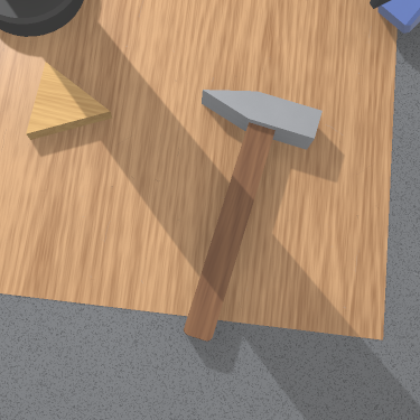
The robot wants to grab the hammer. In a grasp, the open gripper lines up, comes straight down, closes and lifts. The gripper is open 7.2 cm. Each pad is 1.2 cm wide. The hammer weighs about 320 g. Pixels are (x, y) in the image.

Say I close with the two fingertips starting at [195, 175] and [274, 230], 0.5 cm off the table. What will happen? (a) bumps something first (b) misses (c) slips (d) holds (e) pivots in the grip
e
